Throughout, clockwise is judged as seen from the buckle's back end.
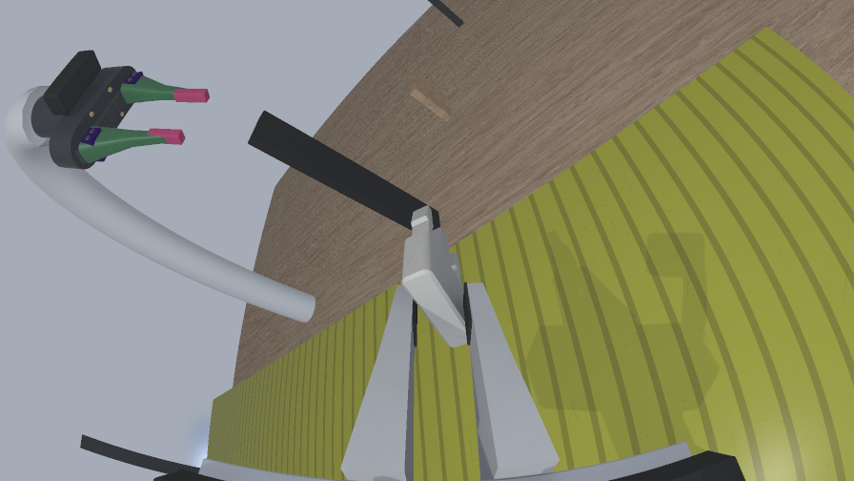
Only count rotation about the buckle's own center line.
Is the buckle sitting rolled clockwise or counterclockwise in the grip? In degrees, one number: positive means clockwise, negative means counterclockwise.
-26
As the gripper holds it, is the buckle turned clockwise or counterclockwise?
counterclockwise
